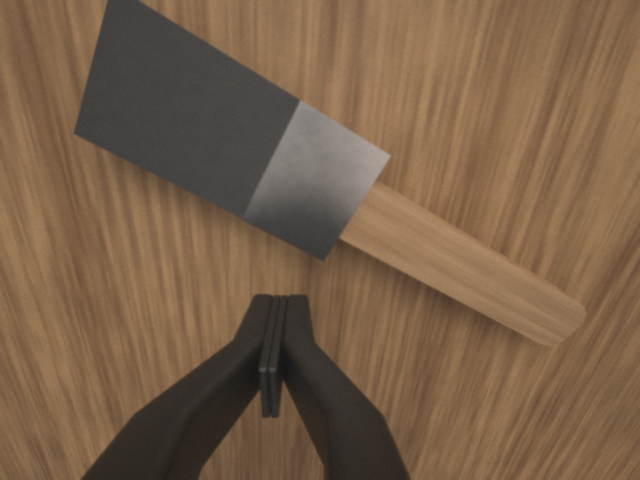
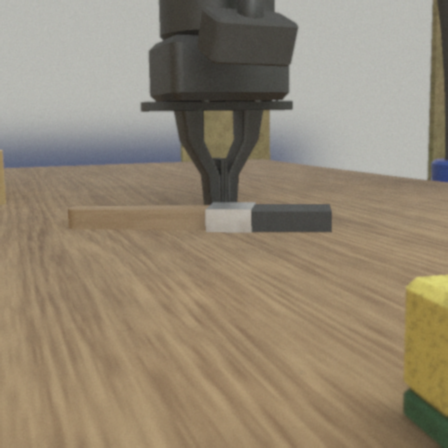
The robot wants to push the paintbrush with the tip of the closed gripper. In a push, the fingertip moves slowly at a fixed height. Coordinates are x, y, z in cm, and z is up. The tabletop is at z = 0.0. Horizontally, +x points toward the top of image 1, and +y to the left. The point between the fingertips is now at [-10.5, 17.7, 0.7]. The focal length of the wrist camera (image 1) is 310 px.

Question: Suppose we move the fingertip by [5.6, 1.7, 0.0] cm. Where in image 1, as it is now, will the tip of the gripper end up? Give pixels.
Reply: [205, 141]

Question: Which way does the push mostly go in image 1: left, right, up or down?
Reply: up

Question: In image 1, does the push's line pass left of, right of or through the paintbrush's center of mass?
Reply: Left of it

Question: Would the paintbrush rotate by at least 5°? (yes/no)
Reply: yes
